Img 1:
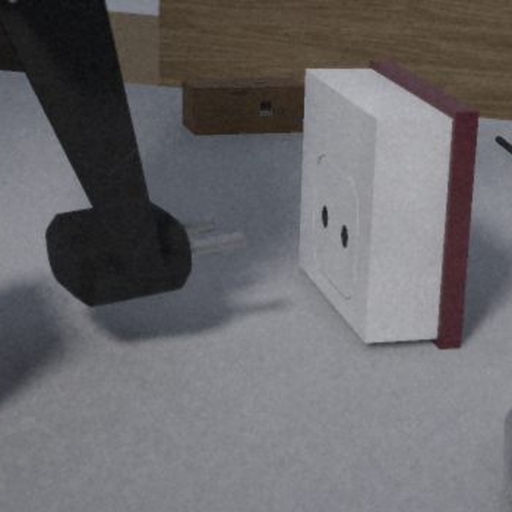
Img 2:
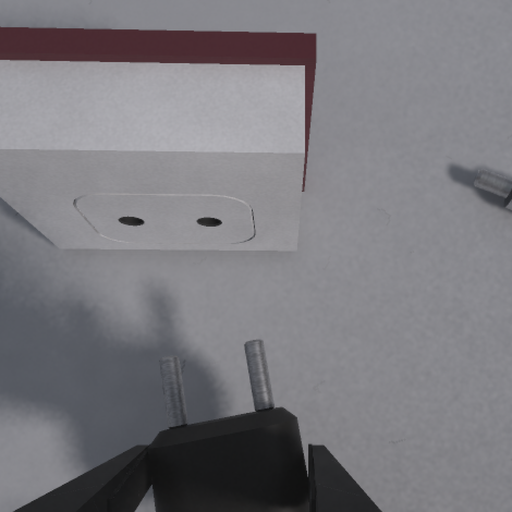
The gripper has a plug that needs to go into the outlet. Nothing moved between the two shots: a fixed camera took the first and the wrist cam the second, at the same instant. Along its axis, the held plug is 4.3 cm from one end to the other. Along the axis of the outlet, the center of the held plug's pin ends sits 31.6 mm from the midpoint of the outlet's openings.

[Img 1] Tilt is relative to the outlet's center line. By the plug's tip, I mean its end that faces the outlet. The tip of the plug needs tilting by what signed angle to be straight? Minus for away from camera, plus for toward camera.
+9°
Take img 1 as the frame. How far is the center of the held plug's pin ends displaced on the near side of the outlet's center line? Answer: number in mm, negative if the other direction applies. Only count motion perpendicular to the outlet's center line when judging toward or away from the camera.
12
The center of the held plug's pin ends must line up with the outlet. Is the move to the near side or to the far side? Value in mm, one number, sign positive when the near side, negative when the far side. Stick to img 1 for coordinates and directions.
-12
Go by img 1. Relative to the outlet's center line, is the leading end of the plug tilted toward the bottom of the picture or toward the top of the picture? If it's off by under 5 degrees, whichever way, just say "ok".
Up
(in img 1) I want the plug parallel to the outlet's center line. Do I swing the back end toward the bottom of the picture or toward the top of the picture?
Up
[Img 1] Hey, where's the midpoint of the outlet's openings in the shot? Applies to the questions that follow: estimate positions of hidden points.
(334, 226)
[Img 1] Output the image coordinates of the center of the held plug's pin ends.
(228, 230)
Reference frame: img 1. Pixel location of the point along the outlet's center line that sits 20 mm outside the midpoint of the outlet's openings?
(261, 229)
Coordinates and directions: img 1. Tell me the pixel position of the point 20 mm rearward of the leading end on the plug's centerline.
(153, 244)
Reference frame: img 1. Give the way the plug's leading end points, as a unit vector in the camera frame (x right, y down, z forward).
[0.87, -0.21, 0.45]
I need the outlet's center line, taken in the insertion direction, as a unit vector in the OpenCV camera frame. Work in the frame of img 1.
[0.94, -0.06, 0.32]
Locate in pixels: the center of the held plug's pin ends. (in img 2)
(211, 348)
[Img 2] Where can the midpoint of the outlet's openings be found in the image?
(170, 221)
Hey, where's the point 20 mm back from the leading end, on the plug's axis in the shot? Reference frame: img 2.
(225, 441)
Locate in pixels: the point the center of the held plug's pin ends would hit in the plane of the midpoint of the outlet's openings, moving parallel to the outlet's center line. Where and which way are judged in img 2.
(217, 217)
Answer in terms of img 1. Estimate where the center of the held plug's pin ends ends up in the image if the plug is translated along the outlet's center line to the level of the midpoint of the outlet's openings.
(347, 226)
